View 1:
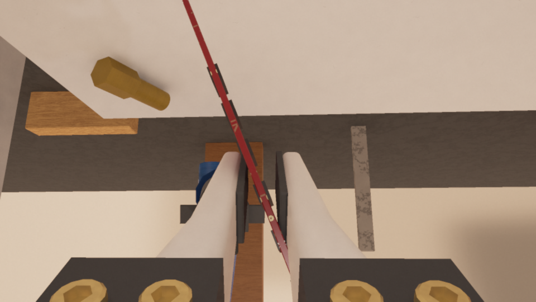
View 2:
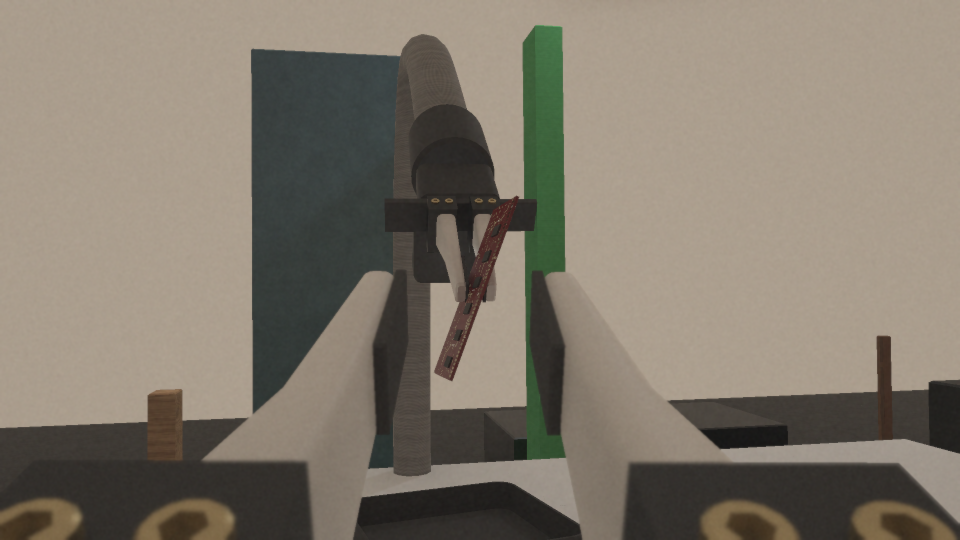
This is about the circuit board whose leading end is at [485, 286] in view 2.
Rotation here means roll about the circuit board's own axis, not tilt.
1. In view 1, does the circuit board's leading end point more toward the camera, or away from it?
away

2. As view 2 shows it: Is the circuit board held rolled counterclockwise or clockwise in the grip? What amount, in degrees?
clockwise, 22 degrees
